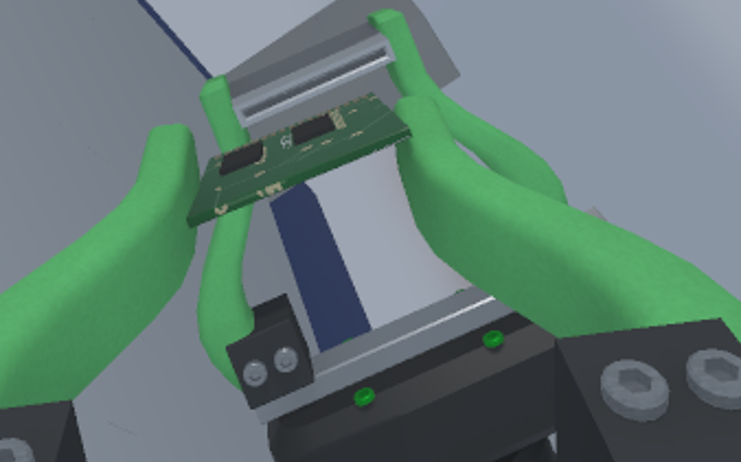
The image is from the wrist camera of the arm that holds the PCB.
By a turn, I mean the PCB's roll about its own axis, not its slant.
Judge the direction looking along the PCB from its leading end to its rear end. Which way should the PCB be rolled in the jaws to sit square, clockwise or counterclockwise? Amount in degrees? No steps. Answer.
15° counterclockwise

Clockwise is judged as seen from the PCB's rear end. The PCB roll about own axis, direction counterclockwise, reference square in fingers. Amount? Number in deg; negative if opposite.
15
